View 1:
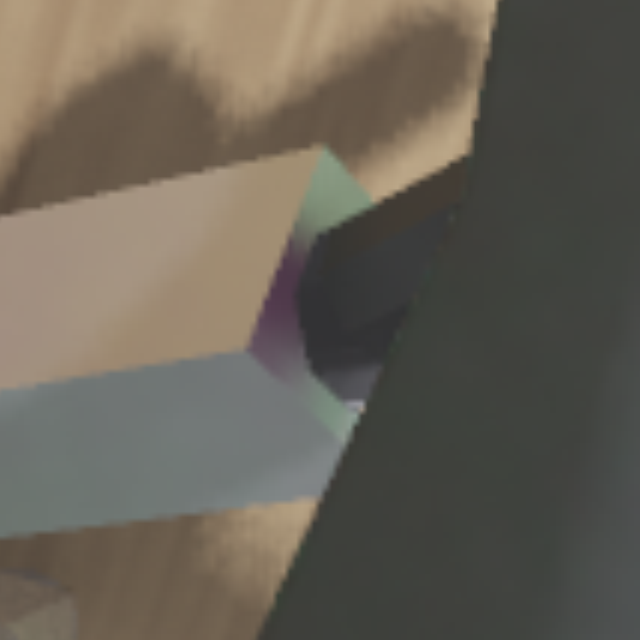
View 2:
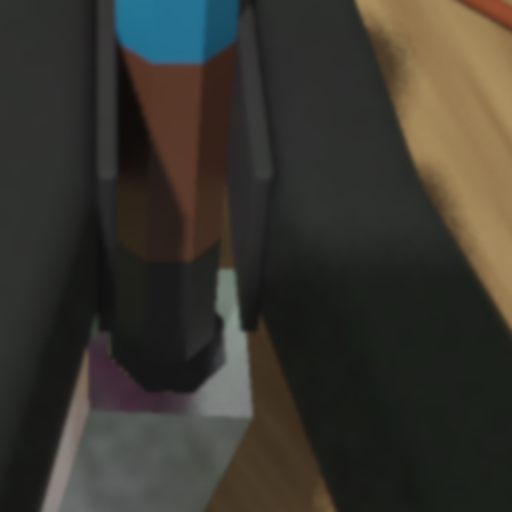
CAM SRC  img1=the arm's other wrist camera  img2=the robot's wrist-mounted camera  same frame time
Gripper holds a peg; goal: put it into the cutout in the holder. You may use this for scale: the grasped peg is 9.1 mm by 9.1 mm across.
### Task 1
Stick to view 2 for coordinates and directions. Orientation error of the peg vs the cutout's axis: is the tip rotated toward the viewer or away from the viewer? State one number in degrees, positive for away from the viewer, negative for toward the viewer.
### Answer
-11

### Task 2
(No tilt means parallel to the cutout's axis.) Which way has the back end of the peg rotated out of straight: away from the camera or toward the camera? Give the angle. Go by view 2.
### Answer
Away from the camera, 11°

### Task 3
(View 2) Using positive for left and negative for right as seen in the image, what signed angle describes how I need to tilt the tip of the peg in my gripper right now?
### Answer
11°

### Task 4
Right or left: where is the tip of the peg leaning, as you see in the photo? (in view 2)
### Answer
right

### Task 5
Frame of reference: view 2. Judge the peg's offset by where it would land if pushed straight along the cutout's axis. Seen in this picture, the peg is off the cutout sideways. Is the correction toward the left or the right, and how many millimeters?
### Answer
Toward the right, 1 mm

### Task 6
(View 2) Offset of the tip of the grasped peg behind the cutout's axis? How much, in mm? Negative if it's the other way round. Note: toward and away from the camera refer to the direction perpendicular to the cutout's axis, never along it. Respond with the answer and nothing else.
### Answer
1

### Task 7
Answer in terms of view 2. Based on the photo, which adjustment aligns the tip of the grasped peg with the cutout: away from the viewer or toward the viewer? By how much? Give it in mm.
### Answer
Toward, 1 mm
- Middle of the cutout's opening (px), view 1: x=357, y=316
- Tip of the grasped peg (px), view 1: x=374, y=295
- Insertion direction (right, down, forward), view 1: [-0.86, 0.21, 0.46]
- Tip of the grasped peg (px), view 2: x=163, y=321
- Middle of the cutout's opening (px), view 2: x=167, y=337
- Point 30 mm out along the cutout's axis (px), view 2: x=232, y=161
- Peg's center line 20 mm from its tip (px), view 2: x=169, y=162
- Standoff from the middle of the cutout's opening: 1 mm
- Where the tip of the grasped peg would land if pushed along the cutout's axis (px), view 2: x=160, y=329
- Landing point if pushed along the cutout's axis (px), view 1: x=355, y=299
